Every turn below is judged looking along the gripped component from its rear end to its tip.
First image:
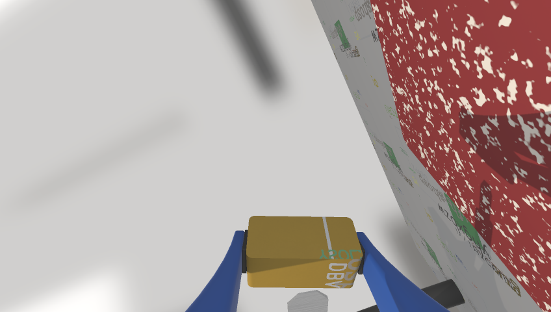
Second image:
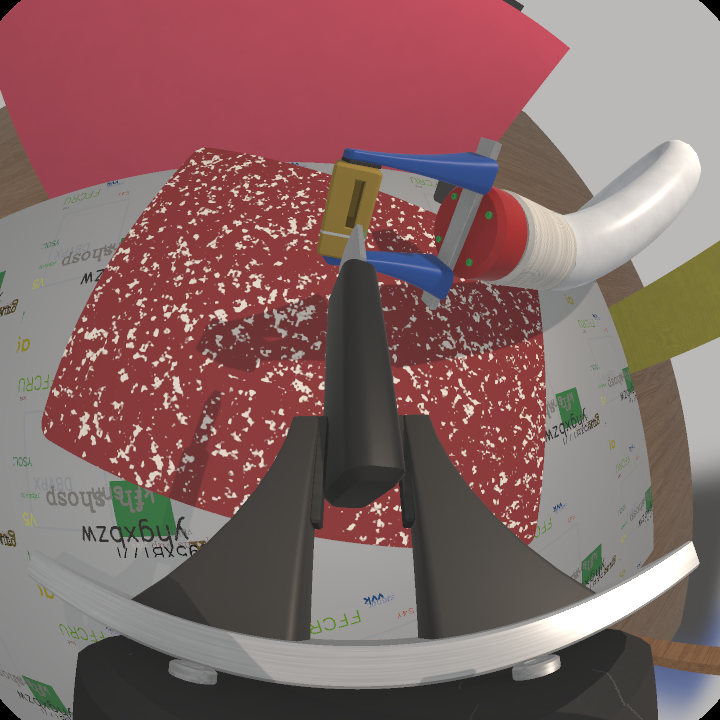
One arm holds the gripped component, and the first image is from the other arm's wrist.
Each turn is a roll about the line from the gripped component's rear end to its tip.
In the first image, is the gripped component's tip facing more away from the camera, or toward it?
Toward
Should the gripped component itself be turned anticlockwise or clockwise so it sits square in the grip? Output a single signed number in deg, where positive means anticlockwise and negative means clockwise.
22
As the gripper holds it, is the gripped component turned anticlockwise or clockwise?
Clockwise
